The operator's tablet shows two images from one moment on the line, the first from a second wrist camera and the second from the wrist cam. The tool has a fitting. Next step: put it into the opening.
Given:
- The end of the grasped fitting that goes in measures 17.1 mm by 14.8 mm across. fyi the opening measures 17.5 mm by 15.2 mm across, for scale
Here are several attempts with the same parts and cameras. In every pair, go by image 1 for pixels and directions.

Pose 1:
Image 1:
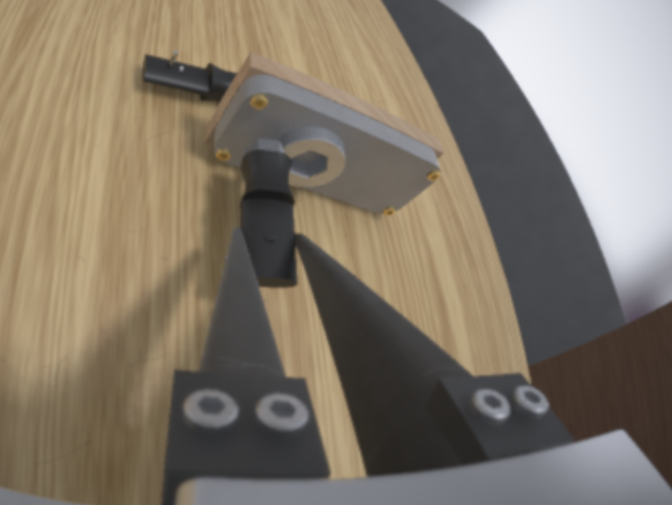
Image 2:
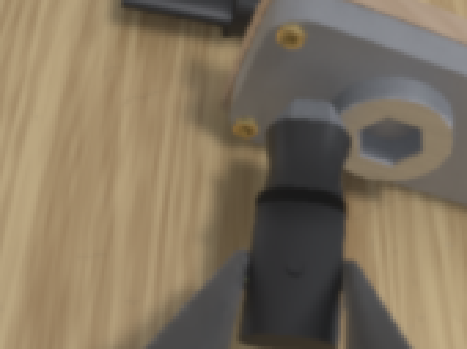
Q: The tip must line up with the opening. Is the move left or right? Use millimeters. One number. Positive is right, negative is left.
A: 17.8
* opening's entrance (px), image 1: (309, 164)
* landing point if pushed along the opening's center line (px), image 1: (265, 150)
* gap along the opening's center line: 0.5 mm

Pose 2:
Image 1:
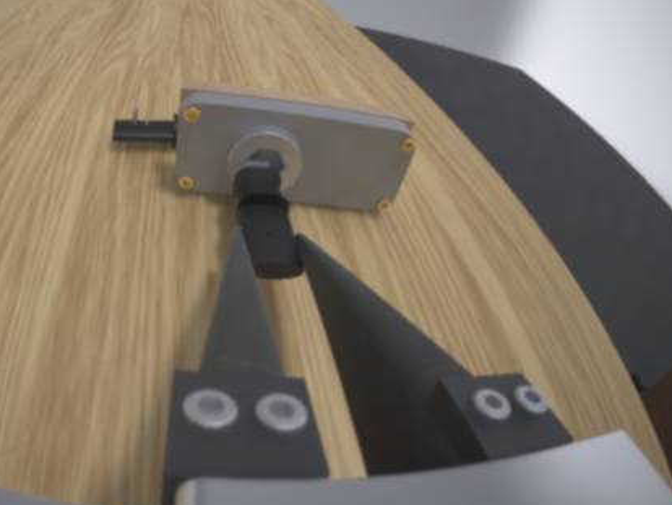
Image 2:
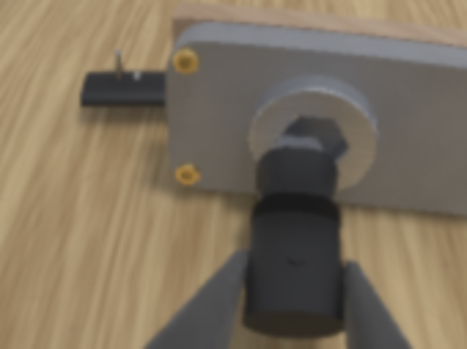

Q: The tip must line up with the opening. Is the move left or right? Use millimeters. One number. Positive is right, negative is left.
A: 4.7
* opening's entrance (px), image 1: (265, 165)
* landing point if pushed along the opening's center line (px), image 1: (254, 174)
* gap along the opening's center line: 0.9 mm

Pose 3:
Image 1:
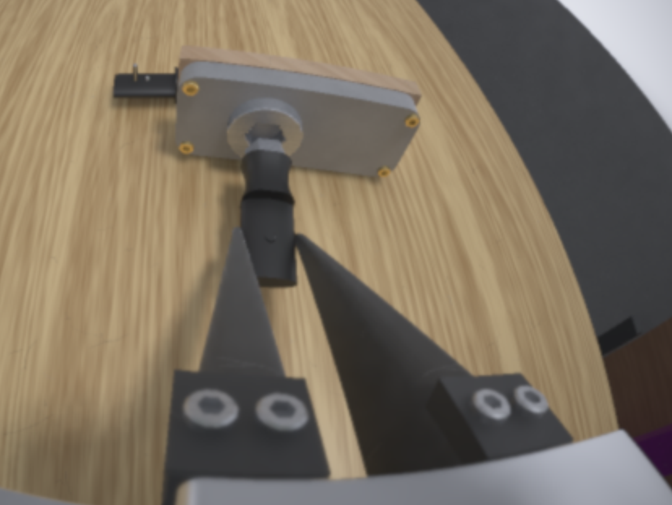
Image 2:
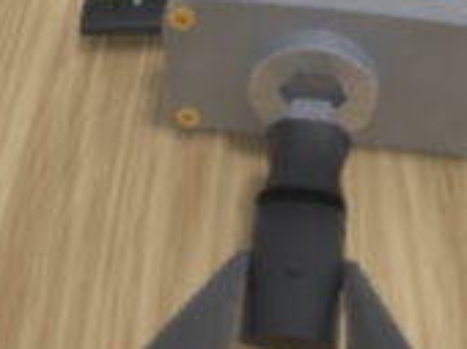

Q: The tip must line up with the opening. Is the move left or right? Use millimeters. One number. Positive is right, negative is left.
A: 0.0
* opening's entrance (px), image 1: (265, 137)
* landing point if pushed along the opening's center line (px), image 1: (265, 137)
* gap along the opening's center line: 8.1 mm
